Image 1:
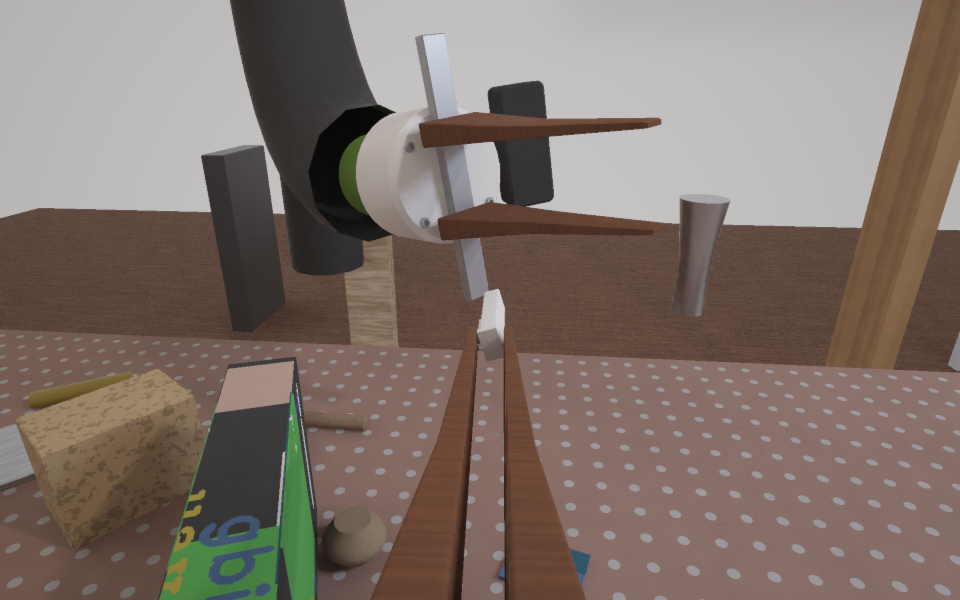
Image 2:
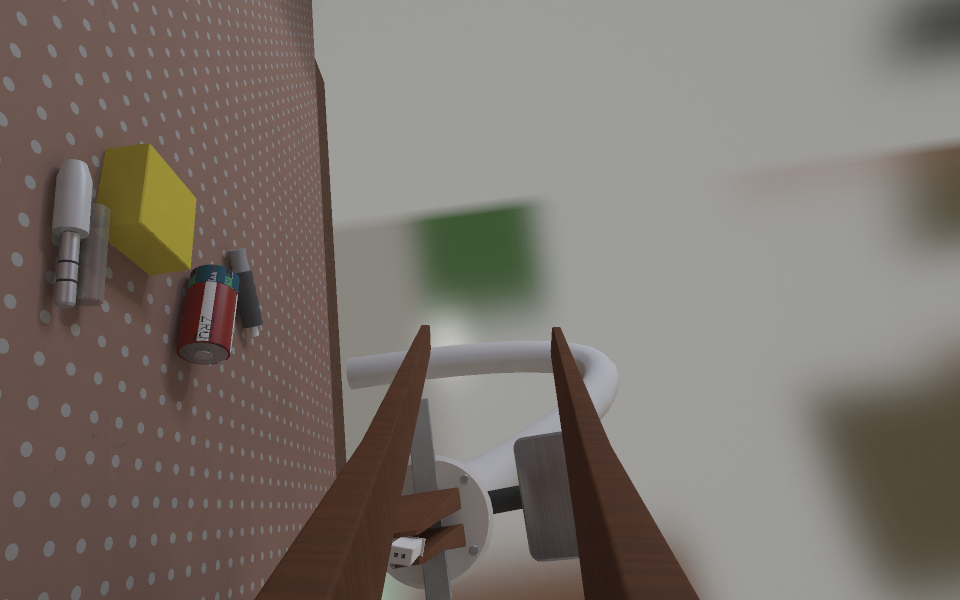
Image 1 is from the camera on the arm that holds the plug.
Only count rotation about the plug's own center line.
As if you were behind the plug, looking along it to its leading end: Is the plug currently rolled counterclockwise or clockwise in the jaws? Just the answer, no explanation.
counterclockwise

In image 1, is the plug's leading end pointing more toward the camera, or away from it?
away
